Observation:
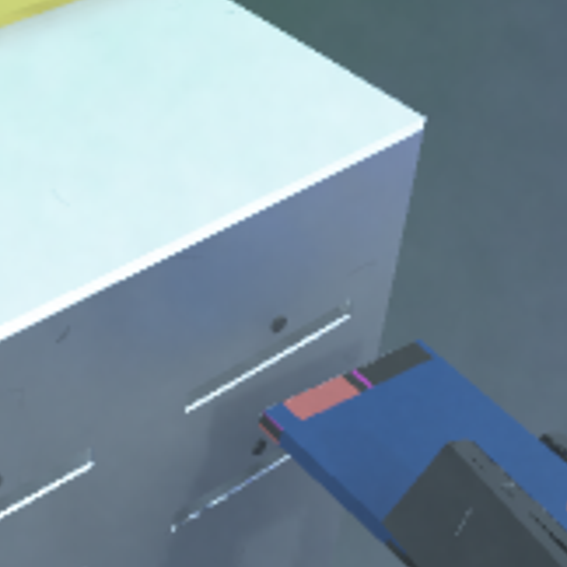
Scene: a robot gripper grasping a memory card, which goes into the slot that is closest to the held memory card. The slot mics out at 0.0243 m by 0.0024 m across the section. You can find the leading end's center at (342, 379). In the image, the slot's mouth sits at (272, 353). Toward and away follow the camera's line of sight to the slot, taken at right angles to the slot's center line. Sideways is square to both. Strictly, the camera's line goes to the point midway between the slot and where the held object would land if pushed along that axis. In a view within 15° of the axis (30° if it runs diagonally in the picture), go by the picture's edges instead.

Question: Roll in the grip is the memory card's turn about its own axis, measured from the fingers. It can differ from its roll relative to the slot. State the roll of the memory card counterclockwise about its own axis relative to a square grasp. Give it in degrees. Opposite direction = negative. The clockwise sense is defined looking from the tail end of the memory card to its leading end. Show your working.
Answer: Across its leading end, its midline runs from (339, 387) to (344, 372)
Square in the fingers, that would run from (336, 387) to (347, 371)
So it's rolled about 26° counterclockwise
Answer: +26

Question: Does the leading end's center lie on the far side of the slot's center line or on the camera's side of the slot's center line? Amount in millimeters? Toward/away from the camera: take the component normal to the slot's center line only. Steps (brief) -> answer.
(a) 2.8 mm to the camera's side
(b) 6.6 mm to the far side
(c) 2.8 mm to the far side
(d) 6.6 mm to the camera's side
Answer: Leading end at (342, 379), slot at (272, 353)
Gap along the axis ≈ 7.0 mm
Pushed straight in, it lands at (295, 344)
Its miss has a component of 12.2 px away from the camera
Scale that way ≈ 4.41 px/mm
Offset = 12.2 / 4.41 = 2.8 mm
Answer: c

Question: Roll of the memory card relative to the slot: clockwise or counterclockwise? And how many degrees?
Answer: Clockwise, 7°

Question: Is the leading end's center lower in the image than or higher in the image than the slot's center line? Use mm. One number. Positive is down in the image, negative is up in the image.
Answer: -2.2

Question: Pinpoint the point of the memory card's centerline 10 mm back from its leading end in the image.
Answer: (407, 438)

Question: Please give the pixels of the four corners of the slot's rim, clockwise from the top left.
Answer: (188, 393), (352, 299), (348, 315), (186, 410)

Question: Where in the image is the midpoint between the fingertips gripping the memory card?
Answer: (478, 473)

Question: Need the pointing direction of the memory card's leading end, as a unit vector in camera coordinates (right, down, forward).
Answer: [-0.63, -0.53, 0.57]

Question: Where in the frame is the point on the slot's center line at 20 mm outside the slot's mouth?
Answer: (412, 459)

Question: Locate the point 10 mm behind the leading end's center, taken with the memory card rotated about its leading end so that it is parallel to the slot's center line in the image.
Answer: (412, 432)
